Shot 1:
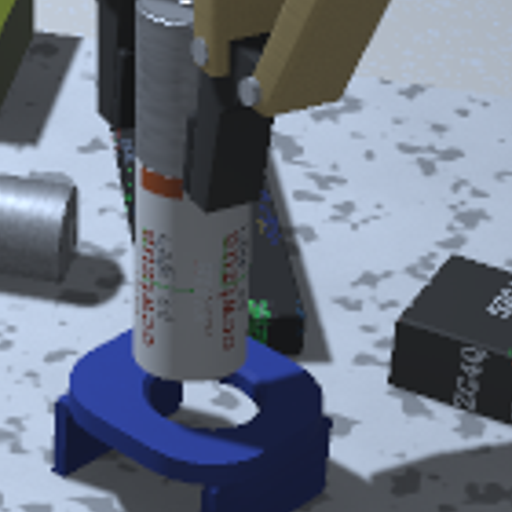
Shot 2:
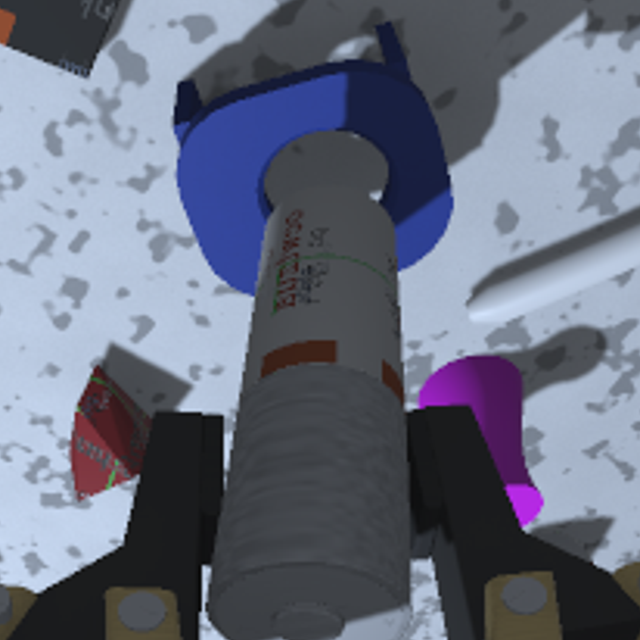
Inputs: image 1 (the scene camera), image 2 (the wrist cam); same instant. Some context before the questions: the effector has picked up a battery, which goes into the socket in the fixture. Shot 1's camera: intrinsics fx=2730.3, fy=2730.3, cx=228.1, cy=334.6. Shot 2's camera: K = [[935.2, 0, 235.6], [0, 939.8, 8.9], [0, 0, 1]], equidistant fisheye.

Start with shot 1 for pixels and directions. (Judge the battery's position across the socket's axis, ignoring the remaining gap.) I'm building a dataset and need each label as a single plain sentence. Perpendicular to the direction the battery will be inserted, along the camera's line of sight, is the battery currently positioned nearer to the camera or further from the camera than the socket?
It is positioned nearer to the camera.
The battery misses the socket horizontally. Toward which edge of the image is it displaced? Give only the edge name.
left
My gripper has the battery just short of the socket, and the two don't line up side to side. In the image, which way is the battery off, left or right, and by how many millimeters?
Left, 3.3 mm
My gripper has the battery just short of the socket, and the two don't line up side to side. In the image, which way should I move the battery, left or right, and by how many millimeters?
Right, 3.3 mm
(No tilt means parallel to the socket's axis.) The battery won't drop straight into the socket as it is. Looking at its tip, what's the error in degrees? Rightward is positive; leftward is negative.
+3.5°
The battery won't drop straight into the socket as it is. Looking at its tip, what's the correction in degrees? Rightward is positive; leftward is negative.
-3.5°
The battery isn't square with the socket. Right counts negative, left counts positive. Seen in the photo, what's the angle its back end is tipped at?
3.5°
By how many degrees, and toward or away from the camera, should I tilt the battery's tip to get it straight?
5.2 degrees, away from the camera.
